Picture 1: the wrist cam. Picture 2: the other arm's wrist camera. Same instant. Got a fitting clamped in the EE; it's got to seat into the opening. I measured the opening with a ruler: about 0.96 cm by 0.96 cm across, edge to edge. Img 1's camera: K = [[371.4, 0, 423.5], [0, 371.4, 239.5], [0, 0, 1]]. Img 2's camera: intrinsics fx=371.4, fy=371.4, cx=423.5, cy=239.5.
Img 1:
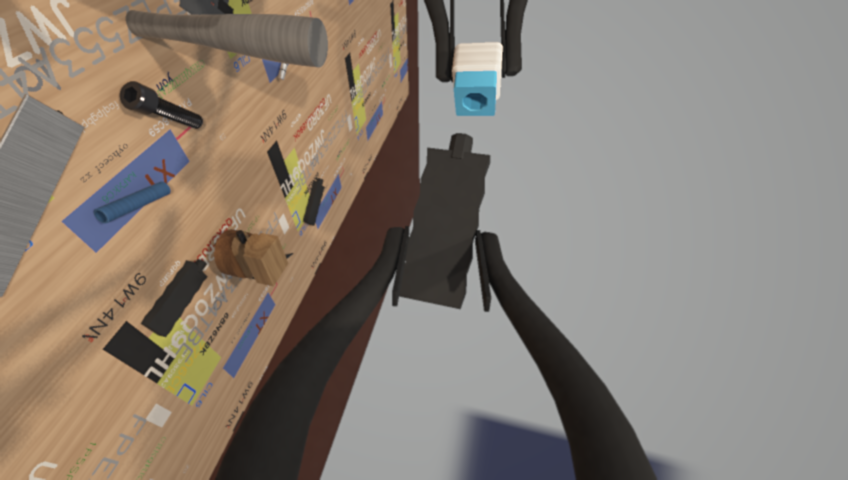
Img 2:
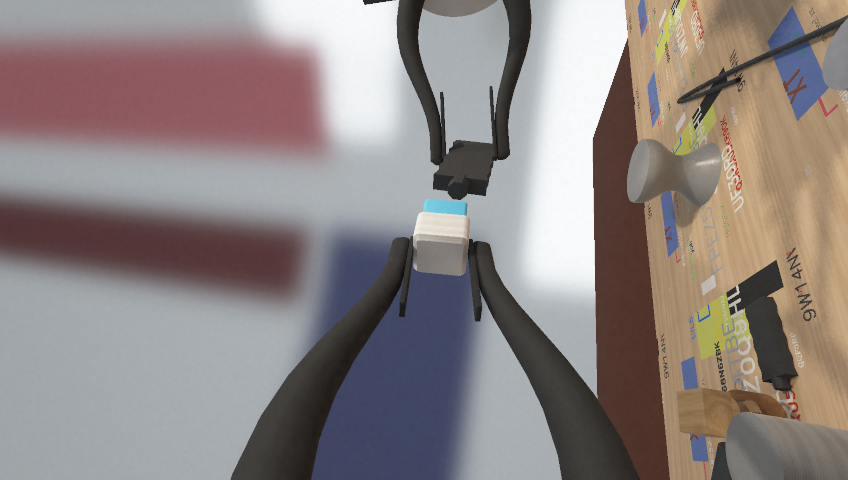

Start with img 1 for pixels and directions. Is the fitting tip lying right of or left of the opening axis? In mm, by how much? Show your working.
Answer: Tip at (462, 137), opening at (474, 102)
Gap along the axis ≈ 18.6 mm
Pushed straight in, it lands at (466, 101)
Its miss has a component of 8.8 px left
Scale that way ≈ 2.38 px/mm
Offset = 8.8 / 2.38 = 3.7 mm
Final answer: left, 3.7 mm
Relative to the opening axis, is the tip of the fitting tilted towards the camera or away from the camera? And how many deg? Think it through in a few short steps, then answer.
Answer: If it were straight, the fitting would be seen about 52° from end-on
It's seen about 65° from end-on
Its tail end leans 65 - 52 = 13° away from the camera, so its tip points towards the camera
Final answer: towards, 13°
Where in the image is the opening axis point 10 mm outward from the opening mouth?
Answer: (473, 121)
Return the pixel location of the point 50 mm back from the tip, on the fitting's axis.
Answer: (438, 258)
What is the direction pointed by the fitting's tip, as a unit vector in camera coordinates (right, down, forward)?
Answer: [0.20, -0.97, 0.15]
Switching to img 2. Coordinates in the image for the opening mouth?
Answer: (445, 217)
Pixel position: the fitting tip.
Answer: (457, 191)
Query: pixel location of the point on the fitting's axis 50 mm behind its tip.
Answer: (471, 156)
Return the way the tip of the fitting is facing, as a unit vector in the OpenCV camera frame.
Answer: [-0.24, 0.50, -0.83]
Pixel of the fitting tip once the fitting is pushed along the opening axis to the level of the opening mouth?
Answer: (454, 217)
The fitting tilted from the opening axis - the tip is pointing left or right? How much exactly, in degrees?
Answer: left, 7°
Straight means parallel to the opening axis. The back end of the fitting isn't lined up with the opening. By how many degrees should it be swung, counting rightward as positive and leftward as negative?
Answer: -7°
